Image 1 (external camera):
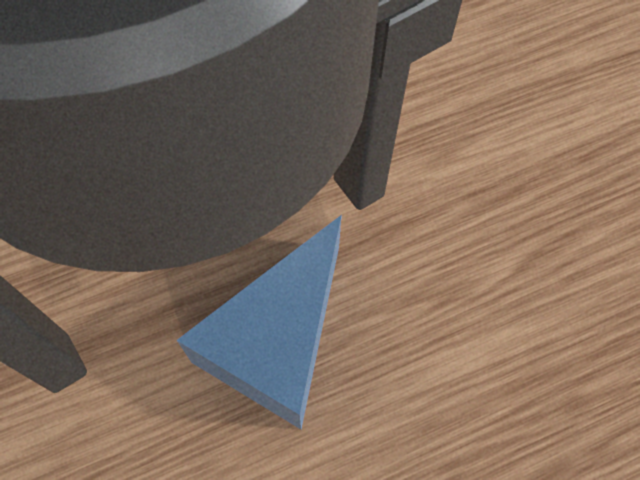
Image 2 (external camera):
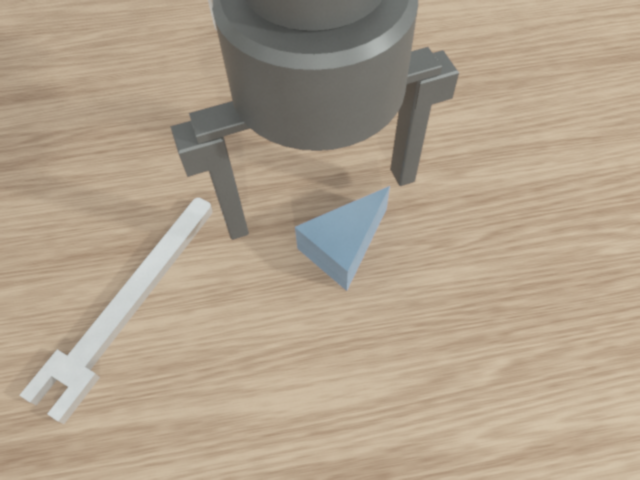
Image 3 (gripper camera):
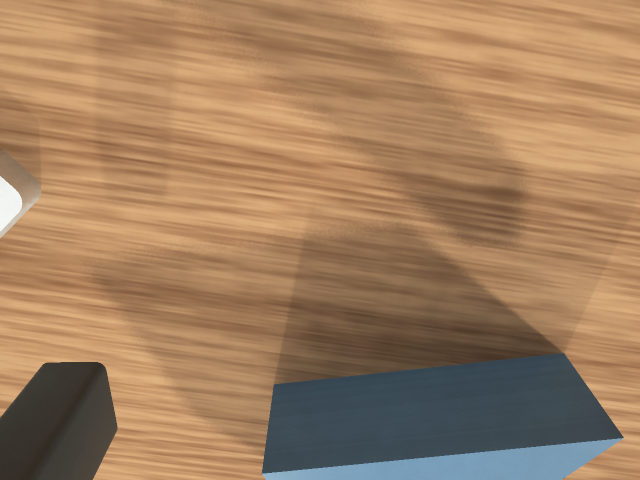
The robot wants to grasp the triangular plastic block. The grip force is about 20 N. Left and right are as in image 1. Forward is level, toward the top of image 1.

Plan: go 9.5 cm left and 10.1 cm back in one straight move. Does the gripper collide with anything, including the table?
Yes
